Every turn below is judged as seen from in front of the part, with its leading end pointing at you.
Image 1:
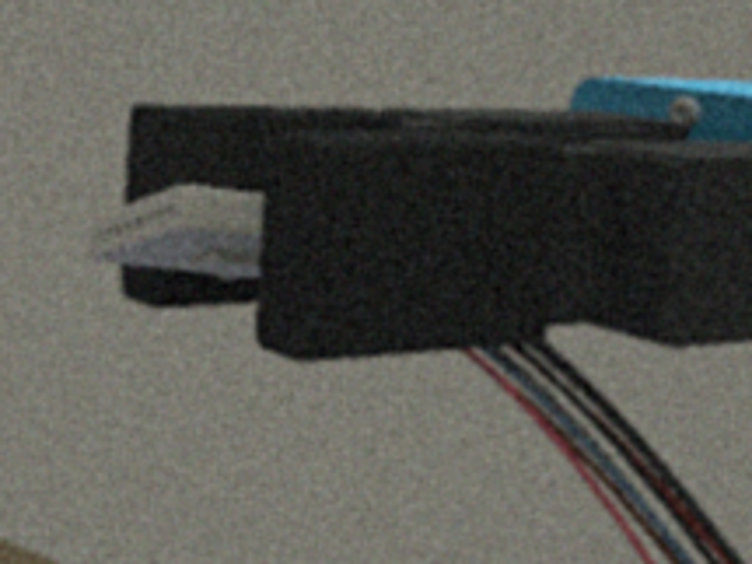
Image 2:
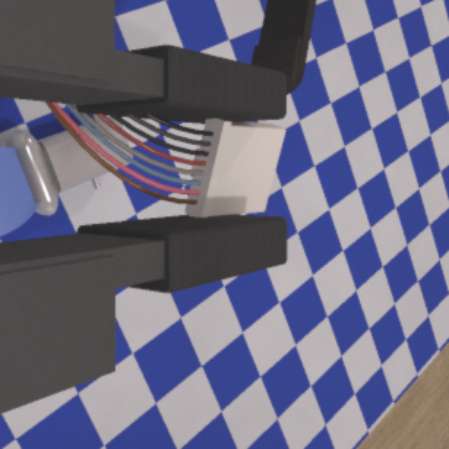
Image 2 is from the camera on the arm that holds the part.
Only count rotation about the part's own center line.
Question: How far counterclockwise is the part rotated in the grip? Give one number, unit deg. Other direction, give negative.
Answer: 19
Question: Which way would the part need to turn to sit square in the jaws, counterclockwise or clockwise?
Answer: Clockwise
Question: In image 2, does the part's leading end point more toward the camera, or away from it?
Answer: Away
